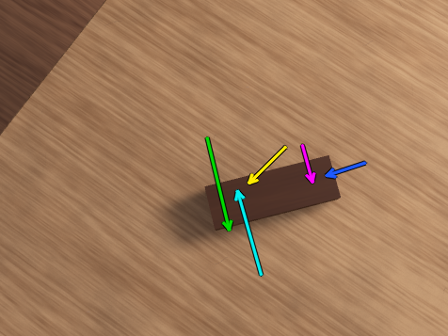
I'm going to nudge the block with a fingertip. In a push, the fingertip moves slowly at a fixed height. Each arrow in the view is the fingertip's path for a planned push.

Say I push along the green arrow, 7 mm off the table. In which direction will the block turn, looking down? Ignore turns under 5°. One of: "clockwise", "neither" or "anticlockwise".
anticlockwise

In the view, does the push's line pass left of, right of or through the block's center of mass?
Left of it

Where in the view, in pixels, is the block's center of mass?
[272, 193]

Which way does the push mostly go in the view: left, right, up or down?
down

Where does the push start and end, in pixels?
From [207, 138] to [229, 229]
